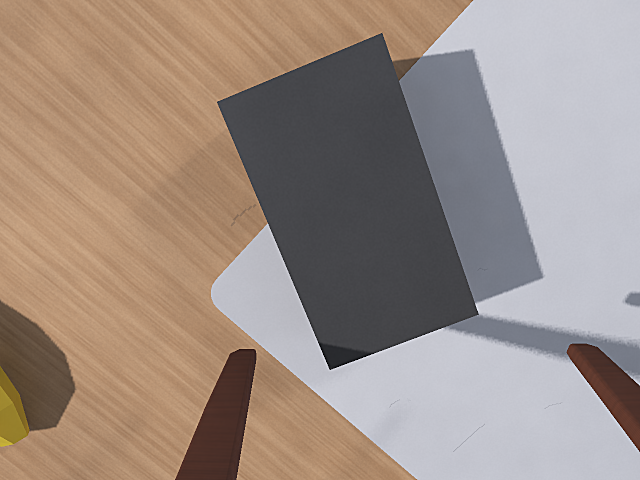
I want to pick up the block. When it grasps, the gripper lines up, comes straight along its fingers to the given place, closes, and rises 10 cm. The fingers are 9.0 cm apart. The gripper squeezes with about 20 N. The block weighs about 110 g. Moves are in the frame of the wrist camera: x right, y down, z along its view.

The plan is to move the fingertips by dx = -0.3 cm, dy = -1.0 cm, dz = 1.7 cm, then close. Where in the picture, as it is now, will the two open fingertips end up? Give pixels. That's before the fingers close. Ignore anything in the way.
(255, 310) and (526, 306)

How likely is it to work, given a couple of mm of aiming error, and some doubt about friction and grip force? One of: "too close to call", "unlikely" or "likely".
unlikely
